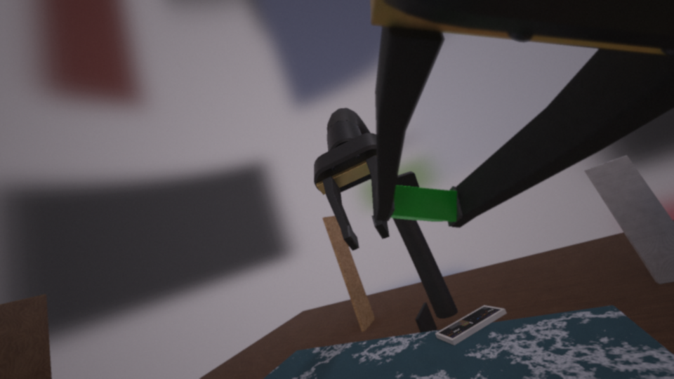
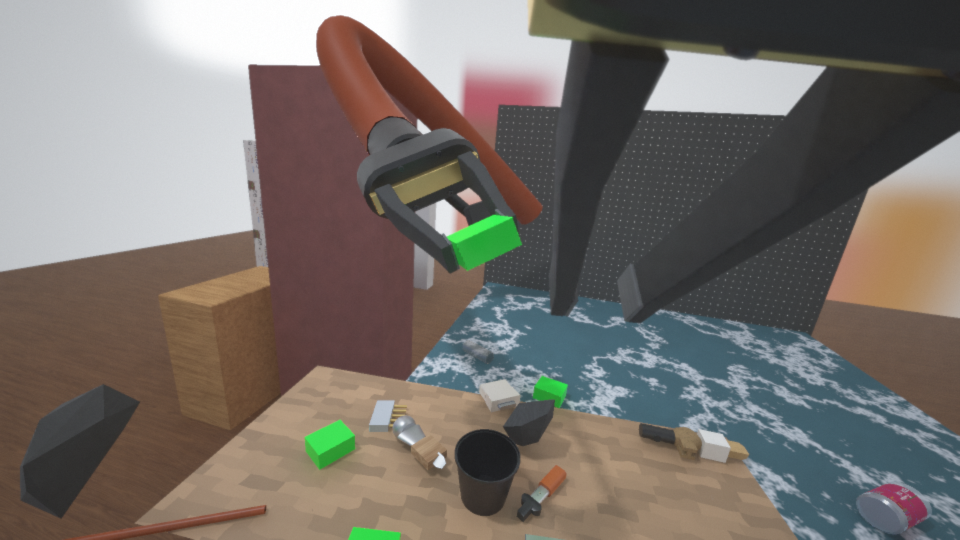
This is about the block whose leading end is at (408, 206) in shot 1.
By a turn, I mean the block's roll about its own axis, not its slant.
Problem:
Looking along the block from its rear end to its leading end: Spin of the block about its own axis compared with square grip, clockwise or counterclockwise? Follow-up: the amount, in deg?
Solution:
0 degrees
